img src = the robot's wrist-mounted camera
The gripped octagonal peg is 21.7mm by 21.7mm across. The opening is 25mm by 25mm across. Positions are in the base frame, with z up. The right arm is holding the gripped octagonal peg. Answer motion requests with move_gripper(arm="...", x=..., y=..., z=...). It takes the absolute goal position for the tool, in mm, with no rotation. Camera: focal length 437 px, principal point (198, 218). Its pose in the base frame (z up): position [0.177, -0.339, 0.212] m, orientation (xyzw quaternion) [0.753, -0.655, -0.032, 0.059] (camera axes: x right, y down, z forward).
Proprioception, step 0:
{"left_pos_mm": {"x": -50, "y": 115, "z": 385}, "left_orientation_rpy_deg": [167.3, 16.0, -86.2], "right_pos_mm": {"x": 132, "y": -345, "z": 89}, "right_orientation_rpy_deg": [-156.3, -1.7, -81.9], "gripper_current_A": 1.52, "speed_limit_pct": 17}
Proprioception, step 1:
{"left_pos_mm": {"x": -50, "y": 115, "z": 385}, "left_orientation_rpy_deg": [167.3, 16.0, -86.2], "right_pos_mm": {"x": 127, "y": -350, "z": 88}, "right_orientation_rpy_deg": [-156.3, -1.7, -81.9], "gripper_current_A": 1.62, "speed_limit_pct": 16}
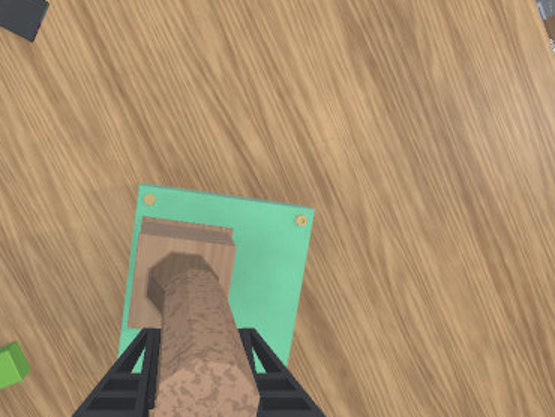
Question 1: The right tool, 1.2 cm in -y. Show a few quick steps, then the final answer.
Now at {"x": 127, "y": -350, "z": 88}
Move by {"x": 0, "y": -12, "z": 0}
x: 127 + 0 = 127
y: -350 - 12 = -362
z: 88 + 0 = 88
Answer: move_gripper(arm="right", x=127, y=-362, z=88)
